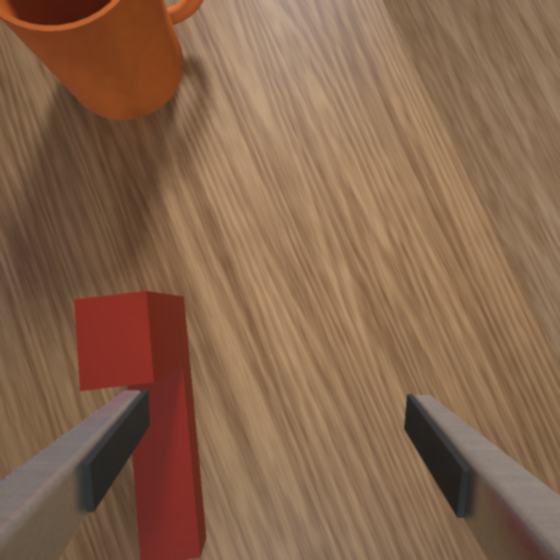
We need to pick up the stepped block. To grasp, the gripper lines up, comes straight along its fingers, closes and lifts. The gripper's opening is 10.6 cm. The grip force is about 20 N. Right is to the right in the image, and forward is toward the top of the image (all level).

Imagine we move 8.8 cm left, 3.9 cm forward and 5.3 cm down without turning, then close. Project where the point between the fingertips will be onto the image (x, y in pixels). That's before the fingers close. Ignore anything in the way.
(127, 312)

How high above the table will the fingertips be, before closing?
4.3 cm

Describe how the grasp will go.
It's held firmly, and lifts cleanly.

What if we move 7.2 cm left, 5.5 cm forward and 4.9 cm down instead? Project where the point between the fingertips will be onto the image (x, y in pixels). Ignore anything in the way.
(152, 285)

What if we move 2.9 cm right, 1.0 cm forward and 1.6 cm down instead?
(340, 376)
